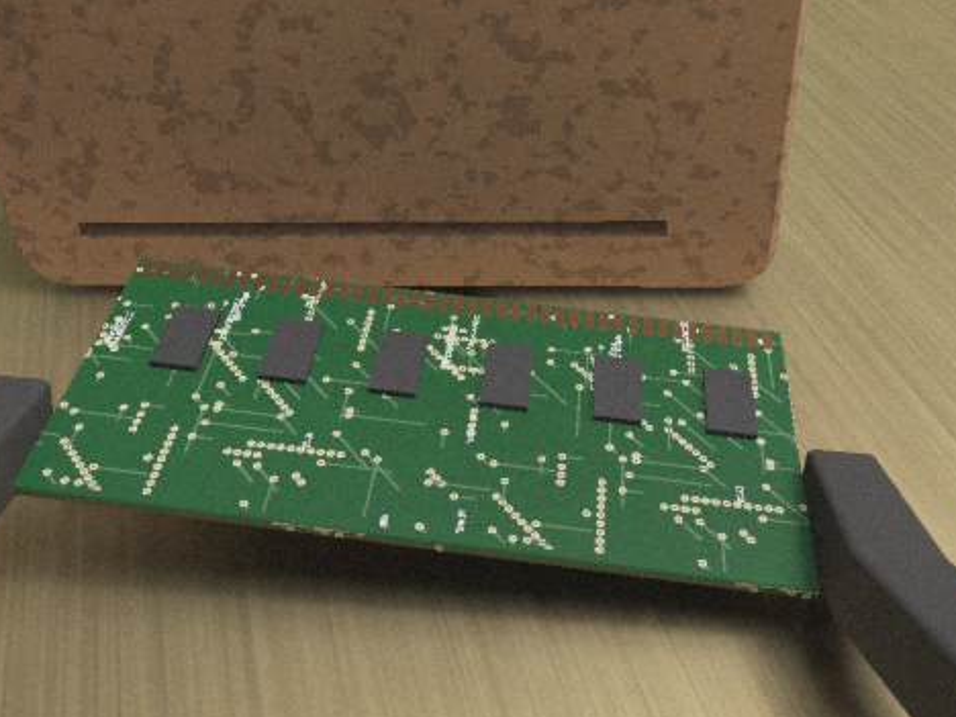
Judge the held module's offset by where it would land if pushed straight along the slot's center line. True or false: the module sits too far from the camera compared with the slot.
False

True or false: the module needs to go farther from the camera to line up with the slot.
True

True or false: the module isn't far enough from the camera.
True

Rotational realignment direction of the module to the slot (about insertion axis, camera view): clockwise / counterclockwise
counterclockwise

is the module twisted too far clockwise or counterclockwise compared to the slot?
clockwise

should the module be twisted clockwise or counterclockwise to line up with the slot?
counterclockwise

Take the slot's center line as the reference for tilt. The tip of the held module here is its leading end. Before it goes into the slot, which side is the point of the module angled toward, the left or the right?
It's angled toward the right.

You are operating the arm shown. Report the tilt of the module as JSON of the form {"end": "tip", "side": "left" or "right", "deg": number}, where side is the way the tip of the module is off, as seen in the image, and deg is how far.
{"end": "tip", "side": "right", "deg": 2}

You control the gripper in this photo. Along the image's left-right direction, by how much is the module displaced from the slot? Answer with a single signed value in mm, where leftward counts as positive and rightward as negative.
-15 mm

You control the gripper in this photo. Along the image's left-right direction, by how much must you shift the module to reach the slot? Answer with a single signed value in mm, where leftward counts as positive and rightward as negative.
+15 mm

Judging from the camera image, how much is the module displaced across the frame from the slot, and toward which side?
15 mm toward the right
